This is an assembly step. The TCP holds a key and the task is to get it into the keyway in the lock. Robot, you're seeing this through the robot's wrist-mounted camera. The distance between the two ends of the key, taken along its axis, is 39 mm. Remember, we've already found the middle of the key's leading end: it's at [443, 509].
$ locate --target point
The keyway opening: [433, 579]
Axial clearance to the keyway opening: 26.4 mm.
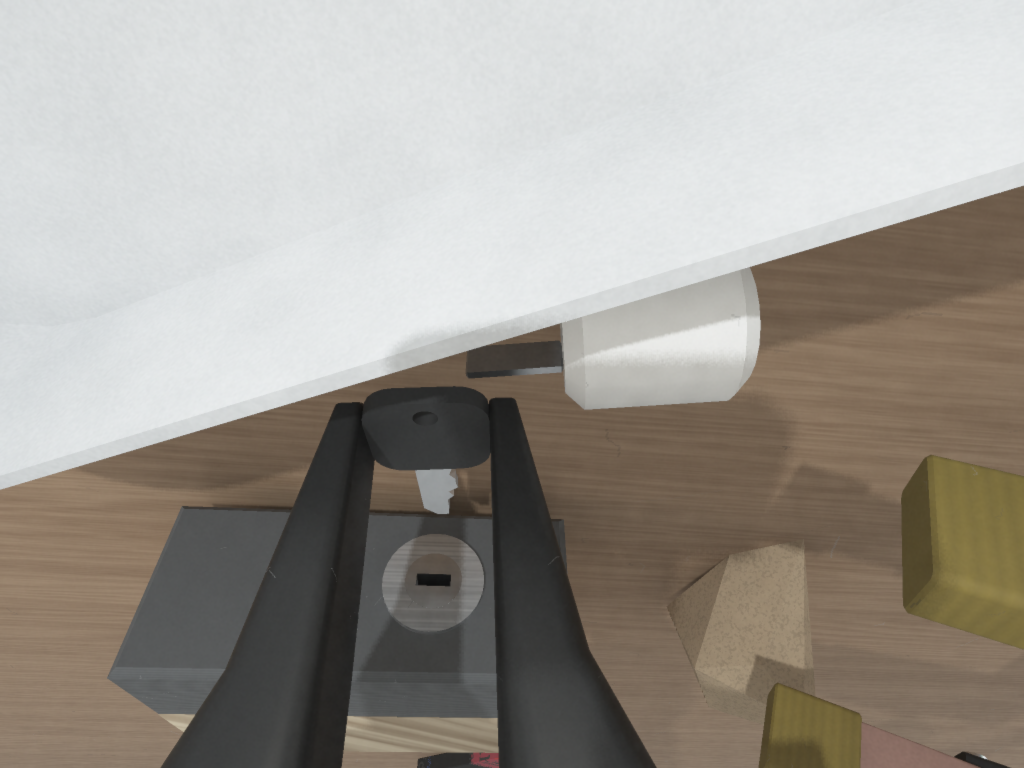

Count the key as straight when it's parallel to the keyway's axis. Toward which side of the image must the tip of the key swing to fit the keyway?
Left
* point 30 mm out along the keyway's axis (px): [429, 515]
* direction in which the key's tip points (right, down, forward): [-0.02, 0.62, 0.79]
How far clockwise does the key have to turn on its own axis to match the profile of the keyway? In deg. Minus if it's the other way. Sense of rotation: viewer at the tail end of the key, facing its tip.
3
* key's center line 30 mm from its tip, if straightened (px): [441, 417]
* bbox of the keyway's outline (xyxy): [415, 573, 451, 586]
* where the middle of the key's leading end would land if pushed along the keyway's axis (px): [445, 565]
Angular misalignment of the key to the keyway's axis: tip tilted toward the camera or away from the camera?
away
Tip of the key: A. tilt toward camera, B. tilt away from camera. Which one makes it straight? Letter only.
A
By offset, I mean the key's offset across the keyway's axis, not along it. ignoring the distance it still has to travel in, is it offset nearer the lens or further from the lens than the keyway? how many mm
further from the lens, 3 mm
